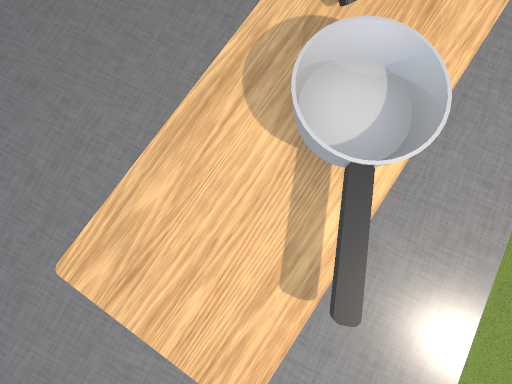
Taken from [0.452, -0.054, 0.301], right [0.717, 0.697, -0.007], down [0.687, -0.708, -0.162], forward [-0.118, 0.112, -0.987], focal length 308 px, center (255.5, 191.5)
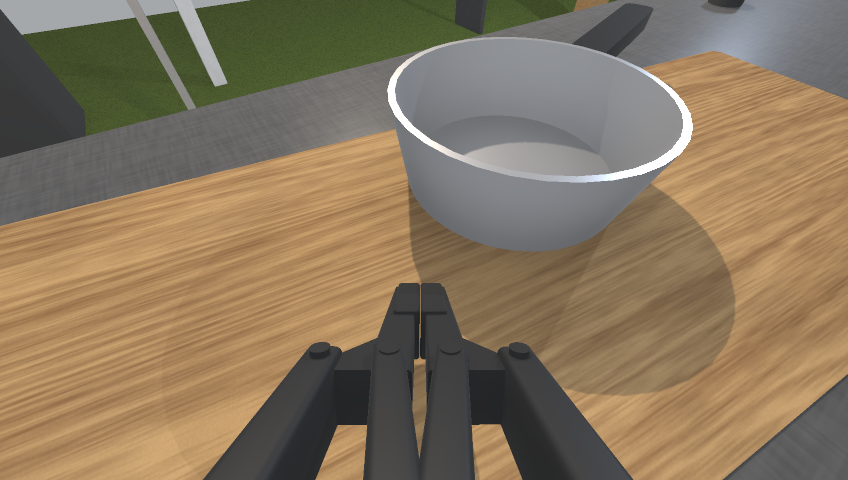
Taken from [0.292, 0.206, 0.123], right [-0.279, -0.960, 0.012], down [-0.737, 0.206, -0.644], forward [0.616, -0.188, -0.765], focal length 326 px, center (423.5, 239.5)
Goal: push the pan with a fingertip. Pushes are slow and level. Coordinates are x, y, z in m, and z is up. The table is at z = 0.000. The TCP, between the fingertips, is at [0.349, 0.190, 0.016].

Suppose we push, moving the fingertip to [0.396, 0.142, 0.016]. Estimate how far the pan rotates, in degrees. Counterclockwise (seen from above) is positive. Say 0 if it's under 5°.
0

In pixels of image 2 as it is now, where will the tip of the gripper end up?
[488, 196]

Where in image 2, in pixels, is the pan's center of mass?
[524, 137]

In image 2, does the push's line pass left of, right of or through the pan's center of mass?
Through it

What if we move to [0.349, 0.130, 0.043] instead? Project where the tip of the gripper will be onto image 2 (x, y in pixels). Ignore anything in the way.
[589, 223]
